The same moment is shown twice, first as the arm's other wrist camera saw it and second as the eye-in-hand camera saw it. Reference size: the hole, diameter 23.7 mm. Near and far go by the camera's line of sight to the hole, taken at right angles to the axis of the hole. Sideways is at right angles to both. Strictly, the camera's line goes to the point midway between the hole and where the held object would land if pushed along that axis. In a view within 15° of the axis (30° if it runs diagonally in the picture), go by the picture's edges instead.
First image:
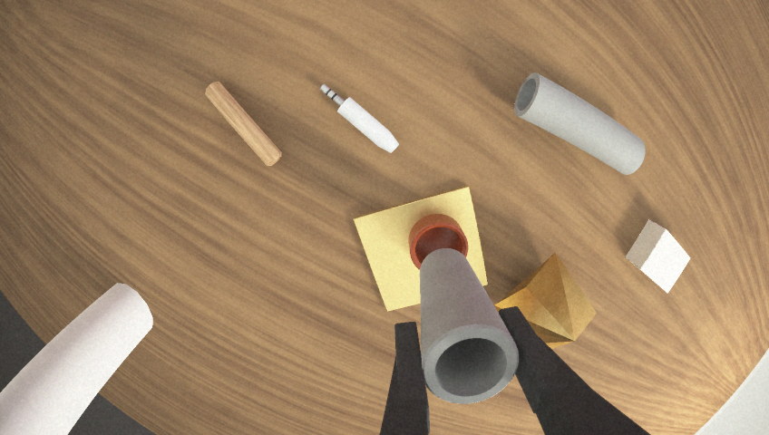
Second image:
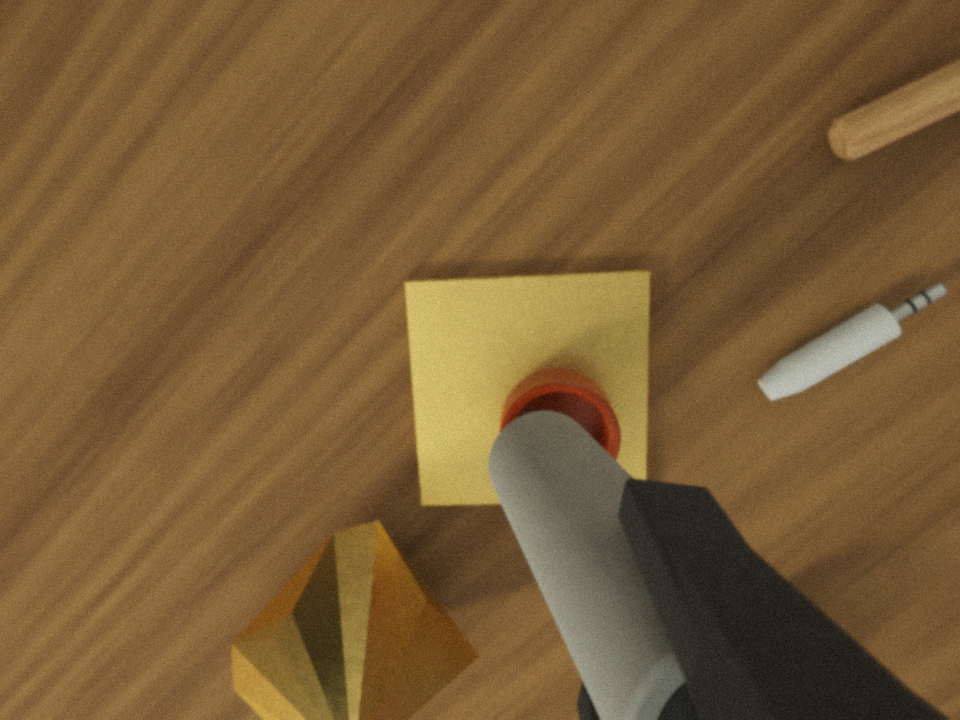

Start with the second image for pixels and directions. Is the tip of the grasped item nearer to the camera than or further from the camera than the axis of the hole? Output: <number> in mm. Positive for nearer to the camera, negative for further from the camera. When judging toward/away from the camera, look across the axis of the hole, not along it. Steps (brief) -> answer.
The second image: leading end at [540, 462], hole at [559, 440]
The first image: leading end at [445, 273], hole at [439, 250]
Let g be the gap along the axis, d the offset away from the second image's camera, and s the offset to the right in the second image
s ≈ -4.9 mm
In the second image it looks 4.0 mm out along the axis: 0.37 g + 0.93 d + 0.04 s = 4.0
In the first image it looks 10.7 mm out along the axis: 0.46 g - 0.04 d - 0.89 s = 10.7
Solving: g = 13.7 mm, d = -0.9 mm
Answer: +0.9
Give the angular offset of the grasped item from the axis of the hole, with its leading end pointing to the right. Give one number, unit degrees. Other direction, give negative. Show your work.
Leading end at [540, 462]
50 mm back along its center line: [631, 590]
If it were straight, that would be at [552, 601]
The difference has a component of 79.5 px to the right
At about 7.05 px/mm, that's 79.5 / 7.05 = 11.3 mm
Its tail end leans asin(11.3 / 50) = 13° that way, so its leading end points to the left
Answer: -13
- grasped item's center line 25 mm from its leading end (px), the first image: [450, 292]
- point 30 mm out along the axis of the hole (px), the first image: [449, 282]
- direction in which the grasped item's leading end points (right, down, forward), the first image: [0.10, -0.13, 0.99]
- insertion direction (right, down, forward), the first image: [0.02, -0.34, 0.94]
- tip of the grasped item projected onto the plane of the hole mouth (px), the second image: [538, 439]
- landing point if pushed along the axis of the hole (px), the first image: [440, 259]
